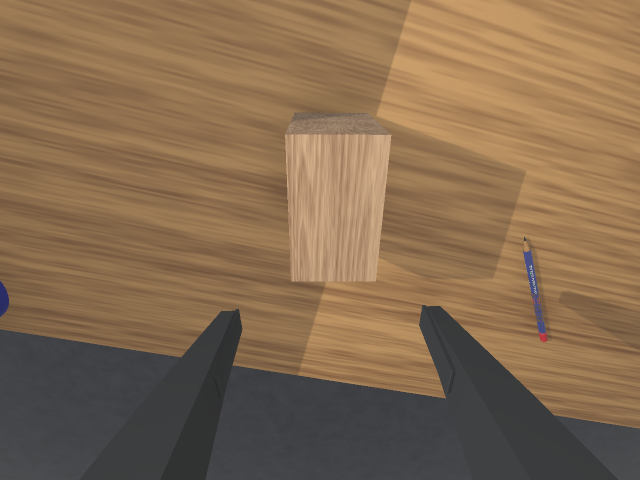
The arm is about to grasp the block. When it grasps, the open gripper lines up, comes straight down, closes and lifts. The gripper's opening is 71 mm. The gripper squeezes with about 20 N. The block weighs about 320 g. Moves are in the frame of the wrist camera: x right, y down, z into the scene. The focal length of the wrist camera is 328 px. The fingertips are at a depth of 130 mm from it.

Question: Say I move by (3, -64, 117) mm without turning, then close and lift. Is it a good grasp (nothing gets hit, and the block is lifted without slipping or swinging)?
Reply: Yes

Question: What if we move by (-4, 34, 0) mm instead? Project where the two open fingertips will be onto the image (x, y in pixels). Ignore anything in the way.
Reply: (231, 405) and (411, 401)

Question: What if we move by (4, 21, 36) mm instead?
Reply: (266, 344) and (406, 341)

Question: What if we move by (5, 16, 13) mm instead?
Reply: (258, 349) and (421, 345)

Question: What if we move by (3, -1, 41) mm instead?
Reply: (266, 299) and (402, 295)
